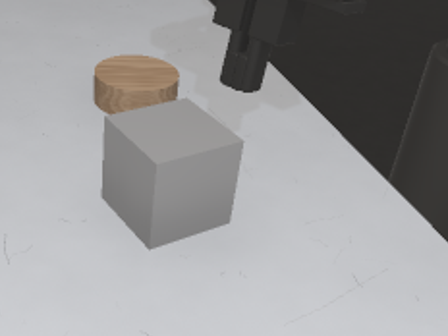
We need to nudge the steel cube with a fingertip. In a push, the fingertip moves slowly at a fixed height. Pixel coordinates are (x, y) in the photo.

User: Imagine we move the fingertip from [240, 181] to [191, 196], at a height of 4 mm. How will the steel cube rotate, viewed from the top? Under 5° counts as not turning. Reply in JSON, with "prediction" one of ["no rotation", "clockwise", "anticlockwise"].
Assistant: {"prediction": "no rotation"}
